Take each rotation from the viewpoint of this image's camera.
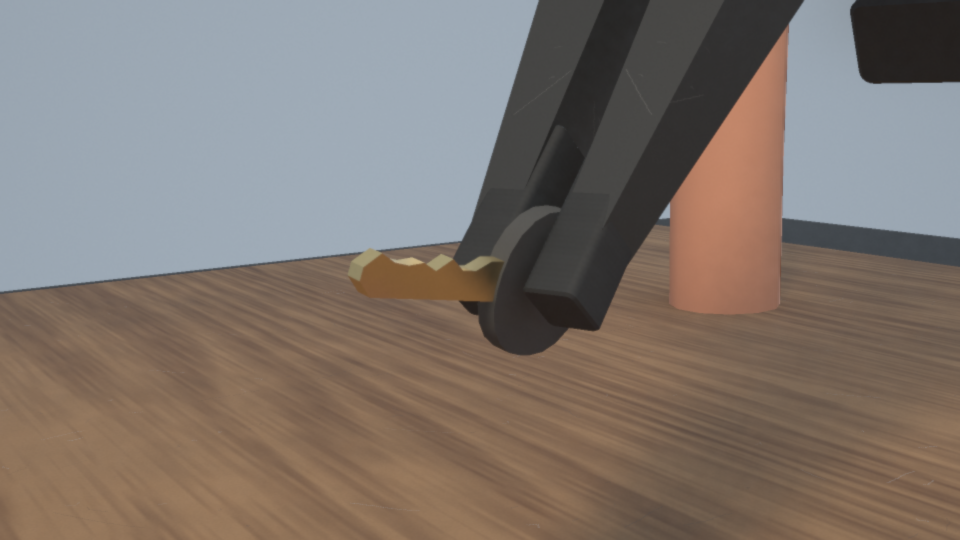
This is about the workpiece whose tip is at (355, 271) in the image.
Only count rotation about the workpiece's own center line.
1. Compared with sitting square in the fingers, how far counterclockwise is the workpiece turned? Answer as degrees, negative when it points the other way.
-14
